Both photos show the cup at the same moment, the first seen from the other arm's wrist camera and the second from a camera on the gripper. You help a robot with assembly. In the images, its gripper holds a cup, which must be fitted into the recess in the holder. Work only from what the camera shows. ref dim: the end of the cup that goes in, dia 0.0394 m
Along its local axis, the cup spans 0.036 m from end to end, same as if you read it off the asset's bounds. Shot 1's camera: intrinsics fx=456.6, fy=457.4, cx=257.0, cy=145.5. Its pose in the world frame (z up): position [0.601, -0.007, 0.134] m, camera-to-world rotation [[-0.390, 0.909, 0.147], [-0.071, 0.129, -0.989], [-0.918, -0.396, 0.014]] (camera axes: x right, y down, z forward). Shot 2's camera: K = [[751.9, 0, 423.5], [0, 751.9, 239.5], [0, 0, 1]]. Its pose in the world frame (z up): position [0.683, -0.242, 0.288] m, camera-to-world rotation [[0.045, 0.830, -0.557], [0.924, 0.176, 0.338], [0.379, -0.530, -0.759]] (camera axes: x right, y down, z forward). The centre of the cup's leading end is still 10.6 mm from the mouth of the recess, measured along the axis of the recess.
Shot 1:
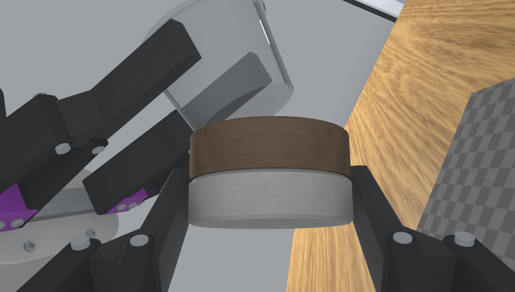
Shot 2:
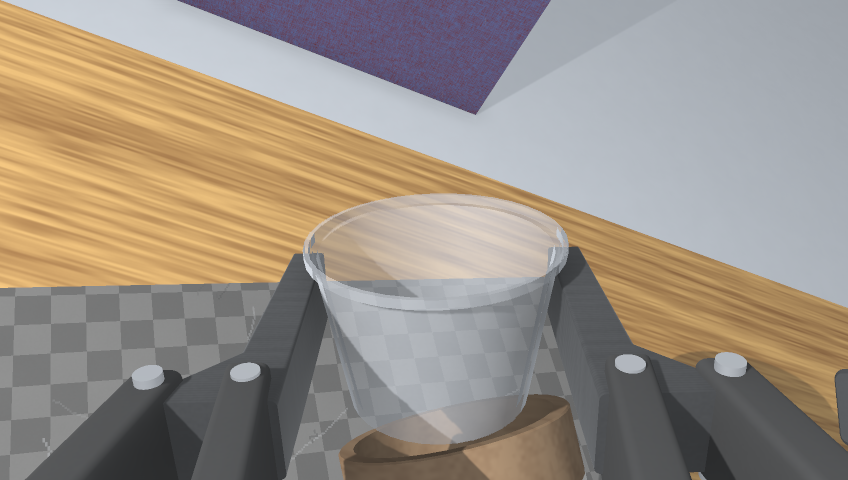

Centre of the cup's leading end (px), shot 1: (247, 114)
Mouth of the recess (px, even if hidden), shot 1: (269, 138)
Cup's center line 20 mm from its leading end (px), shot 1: (222, 71)
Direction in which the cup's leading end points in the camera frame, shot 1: [0.48, 0.84, -0.25]
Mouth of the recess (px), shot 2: (453, 425)
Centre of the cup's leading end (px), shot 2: (439, 387)
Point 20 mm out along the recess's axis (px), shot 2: (434, 341)
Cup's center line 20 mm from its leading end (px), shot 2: (437, 309)
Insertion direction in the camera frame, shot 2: [0.22, 0.97, -0.05]
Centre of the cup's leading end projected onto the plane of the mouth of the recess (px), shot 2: (449, 434)
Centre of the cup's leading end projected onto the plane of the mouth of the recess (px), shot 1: (247, 142)
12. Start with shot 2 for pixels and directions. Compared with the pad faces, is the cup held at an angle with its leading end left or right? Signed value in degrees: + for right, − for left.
0
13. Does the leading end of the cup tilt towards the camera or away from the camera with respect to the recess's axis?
Away
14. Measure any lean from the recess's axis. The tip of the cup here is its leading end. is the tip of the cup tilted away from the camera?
yes
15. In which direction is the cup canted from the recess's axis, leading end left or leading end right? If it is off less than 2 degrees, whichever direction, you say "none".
Left
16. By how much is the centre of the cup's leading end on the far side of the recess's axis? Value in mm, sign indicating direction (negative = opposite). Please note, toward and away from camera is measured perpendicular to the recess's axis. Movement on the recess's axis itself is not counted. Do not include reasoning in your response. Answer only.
-9.3
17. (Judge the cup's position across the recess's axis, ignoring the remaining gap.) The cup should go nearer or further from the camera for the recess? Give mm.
Further, 9.3 mm.
